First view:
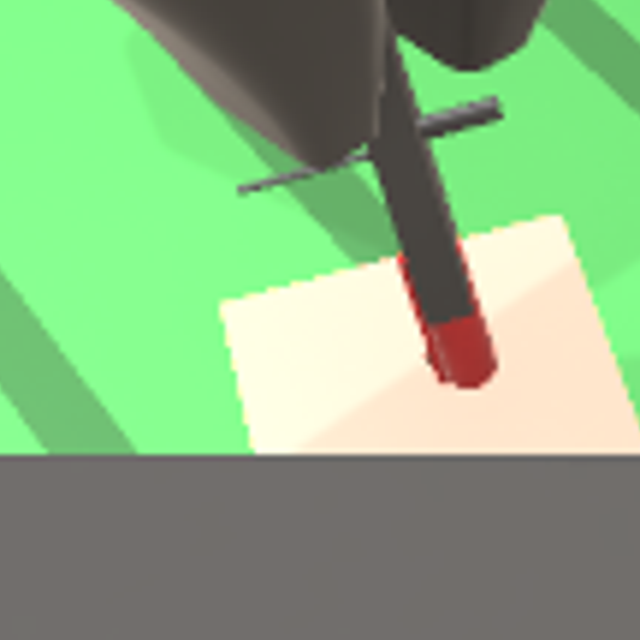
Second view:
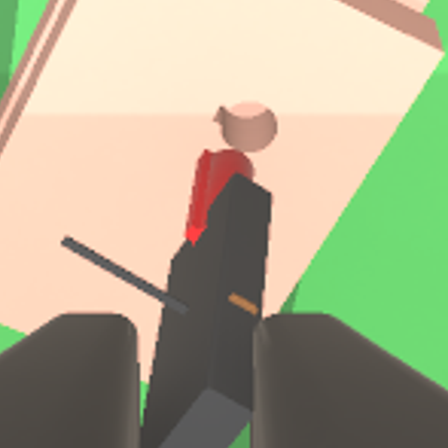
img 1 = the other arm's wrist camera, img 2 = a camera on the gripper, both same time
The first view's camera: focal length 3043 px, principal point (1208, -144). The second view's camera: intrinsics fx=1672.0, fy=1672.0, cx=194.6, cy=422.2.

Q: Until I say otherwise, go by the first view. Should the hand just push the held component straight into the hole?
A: Not yet. Tilt the held component's tail end 5° right, pivoting on its tip. Turn it 5° counterclockwise, as seen from its tail end. Move the held component 3.6 mm away from the camera. Then push it straight in.
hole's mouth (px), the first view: (463, 348)
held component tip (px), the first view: (473, 372)
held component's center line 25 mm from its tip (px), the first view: (393, 128)
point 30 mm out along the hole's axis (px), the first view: (404, 40)
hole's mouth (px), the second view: (249, 127)
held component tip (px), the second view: (229, 168)
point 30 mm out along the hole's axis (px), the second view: (263, 343)
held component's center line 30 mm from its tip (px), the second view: (200, 377)
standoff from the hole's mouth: 0.7 mm
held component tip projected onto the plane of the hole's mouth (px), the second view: (229, 164)
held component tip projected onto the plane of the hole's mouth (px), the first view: (474, 379)

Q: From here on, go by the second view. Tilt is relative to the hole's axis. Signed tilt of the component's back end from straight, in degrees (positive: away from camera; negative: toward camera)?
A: -2°
